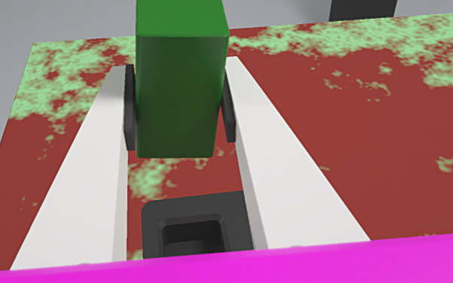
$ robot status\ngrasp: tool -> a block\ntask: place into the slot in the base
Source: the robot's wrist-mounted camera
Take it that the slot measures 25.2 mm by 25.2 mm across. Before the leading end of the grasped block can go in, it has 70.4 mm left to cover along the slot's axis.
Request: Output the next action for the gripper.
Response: Swing the block's back end 6 deg to the left, pivoting on its tip. Roll it 2 deg anticlockwise, as seen from its back end. Move the block 3.9 mm to the right and 2.0 mm away from the viewer. Then guide it straight in.
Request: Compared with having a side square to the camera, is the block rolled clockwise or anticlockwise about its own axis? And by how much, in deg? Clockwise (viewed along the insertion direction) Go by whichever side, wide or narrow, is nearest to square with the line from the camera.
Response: Anticlockwise, 5 deg
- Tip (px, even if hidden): x=173, y=131
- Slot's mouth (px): x=193, y=246
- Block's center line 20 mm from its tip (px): x=176, y=83
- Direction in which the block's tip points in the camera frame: [-0.04, 0.80, 0.60]
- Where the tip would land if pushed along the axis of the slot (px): x=184, y=251
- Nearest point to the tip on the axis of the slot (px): x=185, y=125
